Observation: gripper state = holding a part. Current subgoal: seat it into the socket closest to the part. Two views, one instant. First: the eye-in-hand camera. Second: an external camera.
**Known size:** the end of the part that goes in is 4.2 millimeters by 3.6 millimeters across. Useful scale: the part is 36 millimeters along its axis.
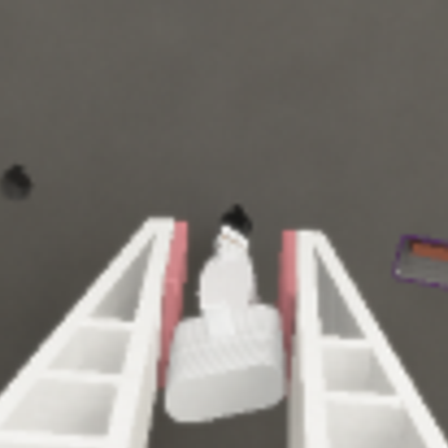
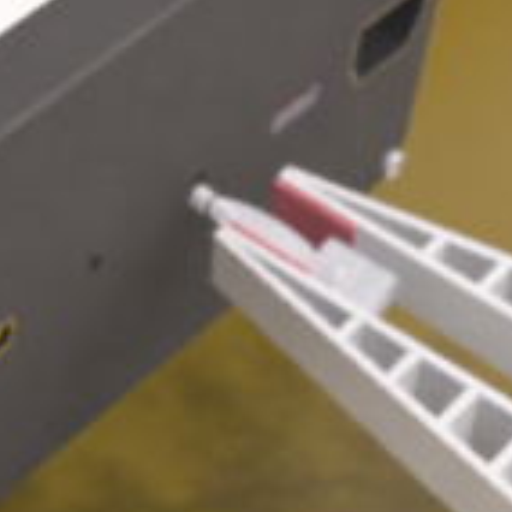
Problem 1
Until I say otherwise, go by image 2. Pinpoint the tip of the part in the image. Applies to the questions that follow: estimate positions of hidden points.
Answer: (196, 195)

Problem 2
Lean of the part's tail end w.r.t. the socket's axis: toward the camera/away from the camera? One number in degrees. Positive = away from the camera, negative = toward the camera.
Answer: 0

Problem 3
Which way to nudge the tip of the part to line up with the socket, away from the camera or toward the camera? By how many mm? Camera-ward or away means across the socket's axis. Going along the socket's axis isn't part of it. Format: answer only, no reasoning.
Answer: toward, 1.7 mm

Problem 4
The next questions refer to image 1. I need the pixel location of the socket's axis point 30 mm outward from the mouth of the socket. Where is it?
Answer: (224, 344)

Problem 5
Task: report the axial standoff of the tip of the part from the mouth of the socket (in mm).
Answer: 0.2 mm

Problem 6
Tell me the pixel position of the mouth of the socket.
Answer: (234, 225)

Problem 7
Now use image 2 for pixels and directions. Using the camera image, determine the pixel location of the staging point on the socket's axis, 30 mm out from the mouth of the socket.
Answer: (347, 281)

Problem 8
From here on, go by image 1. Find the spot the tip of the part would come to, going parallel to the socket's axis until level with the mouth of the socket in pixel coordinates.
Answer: (230, 244)

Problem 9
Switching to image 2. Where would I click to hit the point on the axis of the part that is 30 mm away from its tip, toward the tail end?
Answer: (348, 287)

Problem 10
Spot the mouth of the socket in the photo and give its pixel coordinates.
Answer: (197, 184)

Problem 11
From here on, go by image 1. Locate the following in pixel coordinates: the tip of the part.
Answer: (230, 244)

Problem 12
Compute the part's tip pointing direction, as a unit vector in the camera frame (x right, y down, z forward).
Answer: [-0.02, -0.24, 0.97]

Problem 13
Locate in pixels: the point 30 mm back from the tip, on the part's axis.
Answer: (226, 363)

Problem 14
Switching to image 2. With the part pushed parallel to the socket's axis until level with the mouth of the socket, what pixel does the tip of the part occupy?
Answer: (195, 194)

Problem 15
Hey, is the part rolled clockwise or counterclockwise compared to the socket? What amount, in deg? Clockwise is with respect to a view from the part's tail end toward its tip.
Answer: Can't tell exactly from this view: probably between 1° clockwise and 29° counterclockwise. I'd look again from closer, or from another side.
